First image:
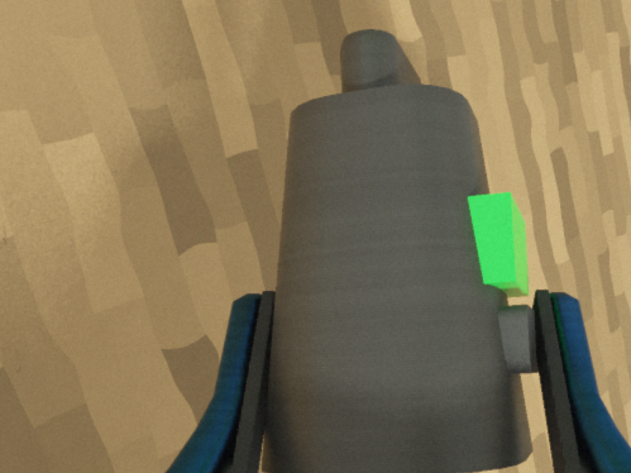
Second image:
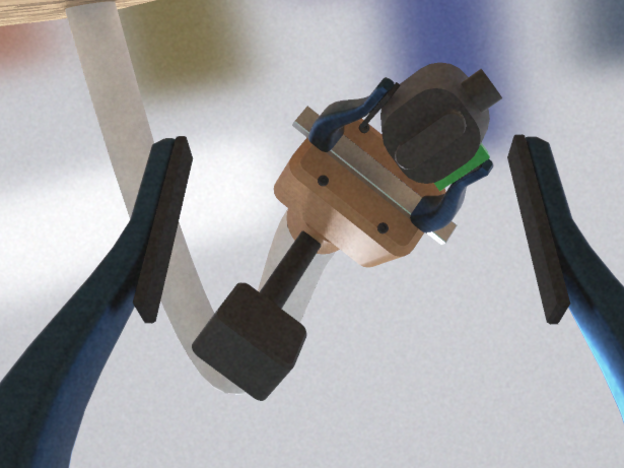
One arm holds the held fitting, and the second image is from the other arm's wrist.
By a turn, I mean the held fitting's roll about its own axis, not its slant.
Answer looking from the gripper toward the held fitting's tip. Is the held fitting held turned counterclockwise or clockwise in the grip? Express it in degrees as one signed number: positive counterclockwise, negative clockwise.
15
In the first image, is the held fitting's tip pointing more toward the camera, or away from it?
away
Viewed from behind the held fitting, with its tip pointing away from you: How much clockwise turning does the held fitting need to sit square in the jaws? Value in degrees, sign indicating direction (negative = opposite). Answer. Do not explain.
15
